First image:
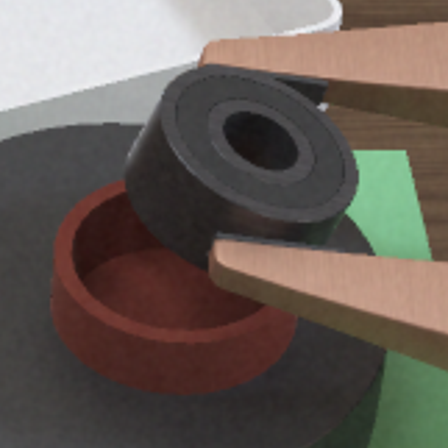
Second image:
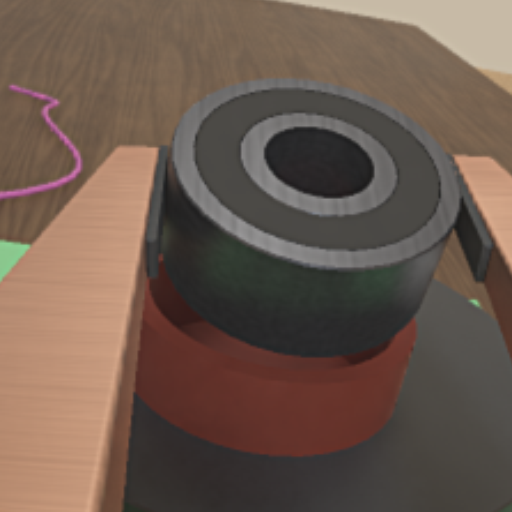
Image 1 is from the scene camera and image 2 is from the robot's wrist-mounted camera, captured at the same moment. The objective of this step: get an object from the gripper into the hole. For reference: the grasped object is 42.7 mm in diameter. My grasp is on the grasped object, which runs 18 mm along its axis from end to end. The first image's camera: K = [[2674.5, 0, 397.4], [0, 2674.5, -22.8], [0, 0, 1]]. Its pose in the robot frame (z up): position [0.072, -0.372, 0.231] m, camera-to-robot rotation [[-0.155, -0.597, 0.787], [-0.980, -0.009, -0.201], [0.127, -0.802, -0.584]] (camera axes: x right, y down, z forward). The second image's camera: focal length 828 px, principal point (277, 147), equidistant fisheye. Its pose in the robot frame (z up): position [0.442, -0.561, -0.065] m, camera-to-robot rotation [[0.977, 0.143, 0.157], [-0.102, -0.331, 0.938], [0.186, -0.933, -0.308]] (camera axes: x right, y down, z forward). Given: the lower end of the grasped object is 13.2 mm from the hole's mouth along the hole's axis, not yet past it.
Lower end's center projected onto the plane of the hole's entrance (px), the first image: (217, 253)
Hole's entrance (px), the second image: (274, 298)
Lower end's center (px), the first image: (223, 204)
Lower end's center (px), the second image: (296, 249)
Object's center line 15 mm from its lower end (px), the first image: (254, 151)

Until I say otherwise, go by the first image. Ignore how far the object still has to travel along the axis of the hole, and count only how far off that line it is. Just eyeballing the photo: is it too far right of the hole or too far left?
It's too far right.

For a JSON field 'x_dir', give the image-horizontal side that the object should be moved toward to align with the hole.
left
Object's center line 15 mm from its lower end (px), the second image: (315, 176)
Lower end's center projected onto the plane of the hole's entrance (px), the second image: (280, 321)

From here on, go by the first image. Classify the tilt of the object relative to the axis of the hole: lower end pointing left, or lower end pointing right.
Left
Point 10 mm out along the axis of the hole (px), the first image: (183, 217)
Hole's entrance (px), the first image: (179, 254)

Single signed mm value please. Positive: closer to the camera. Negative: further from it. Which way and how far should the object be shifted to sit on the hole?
1.5

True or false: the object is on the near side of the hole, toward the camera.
False
